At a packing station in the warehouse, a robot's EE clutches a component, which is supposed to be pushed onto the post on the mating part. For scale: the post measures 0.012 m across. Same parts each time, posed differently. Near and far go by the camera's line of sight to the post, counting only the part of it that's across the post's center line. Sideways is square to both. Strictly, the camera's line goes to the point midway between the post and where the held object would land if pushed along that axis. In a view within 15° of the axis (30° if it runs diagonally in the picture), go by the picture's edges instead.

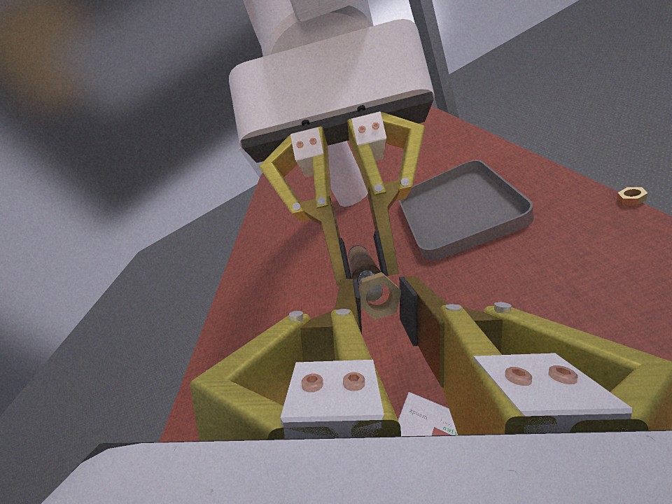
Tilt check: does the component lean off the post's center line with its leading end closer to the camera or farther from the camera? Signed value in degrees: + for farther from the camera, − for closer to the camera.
+3

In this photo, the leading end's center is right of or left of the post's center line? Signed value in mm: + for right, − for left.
+2

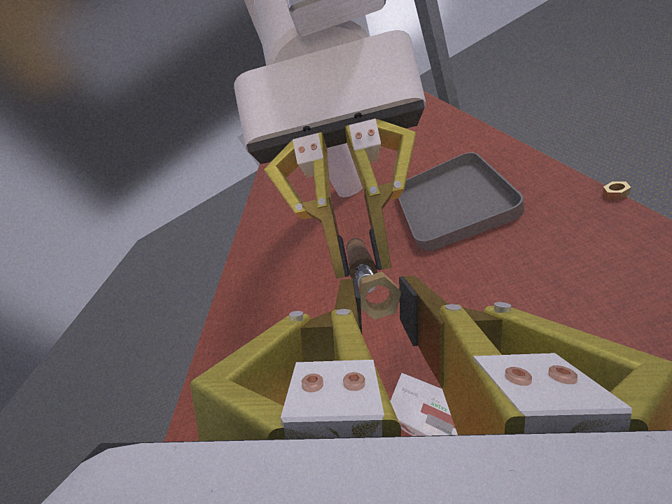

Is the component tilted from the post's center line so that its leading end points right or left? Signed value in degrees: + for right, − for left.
0

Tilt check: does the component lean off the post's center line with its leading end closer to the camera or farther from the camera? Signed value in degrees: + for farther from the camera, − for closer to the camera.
0

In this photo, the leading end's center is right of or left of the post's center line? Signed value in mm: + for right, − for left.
+4

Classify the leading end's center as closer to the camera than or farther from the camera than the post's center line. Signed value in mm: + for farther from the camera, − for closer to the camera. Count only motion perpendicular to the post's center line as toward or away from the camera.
-1

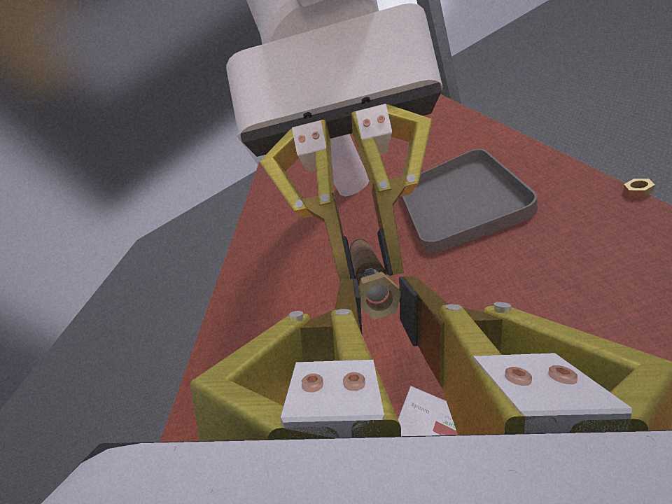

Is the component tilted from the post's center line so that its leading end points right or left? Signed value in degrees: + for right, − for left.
0

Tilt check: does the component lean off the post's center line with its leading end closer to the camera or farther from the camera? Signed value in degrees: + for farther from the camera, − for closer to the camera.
0

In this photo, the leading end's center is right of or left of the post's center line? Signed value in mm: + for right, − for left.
0

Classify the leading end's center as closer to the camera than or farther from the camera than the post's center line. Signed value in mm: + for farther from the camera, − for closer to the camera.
0

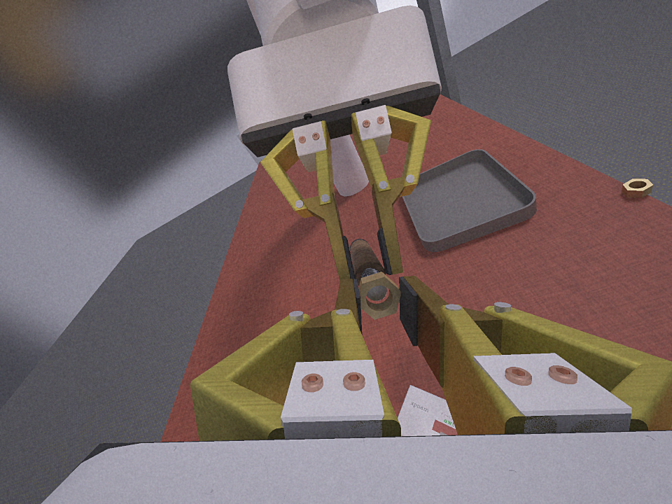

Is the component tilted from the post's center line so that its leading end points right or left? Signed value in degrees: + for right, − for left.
0

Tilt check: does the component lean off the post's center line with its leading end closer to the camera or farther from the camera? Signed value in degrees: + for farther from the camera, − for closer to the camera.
0

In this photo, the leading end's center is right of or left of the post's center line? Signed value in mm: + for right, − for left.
0

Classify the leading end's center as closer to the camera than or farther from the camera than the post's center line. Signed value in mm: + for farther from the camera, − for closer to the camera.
0

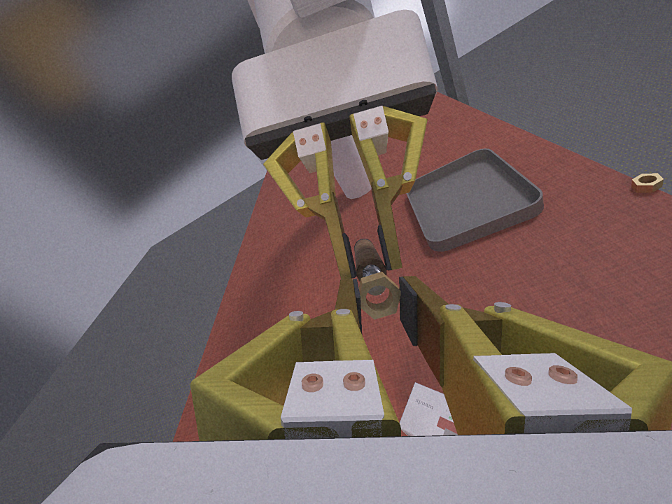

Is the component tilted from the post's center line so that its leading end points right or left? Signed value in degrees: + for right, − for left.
-2

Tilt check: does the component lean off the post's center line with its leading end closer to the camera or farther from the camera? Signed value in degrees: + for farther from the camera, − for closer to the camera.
-1

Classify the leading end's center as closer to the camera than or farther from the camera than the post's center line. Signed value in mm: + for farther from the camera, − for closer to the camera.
+1

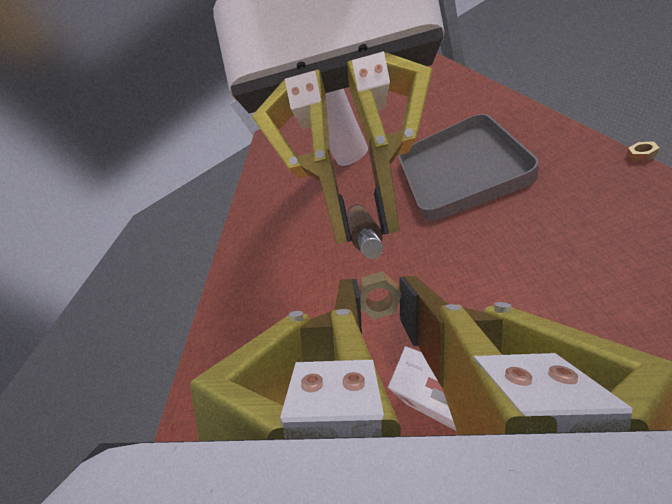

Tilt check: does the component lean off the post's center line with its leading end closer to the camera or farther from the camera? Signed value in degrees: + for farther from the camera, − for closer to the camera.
-5

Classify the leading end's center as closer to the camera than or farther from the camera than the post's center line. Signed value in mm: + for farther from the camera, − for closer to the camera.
+20

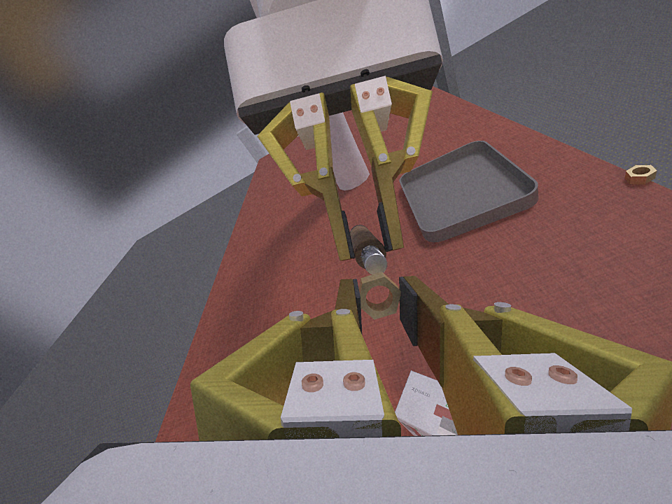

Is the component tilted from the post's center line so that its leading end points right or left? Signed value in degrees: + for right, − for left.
0

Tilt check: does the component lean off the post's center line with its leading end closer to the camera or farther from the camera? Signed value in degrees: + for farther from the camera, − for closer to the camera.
0

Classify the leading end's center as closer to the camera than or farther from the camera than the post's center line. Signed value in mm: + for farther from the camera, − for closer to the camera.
+13
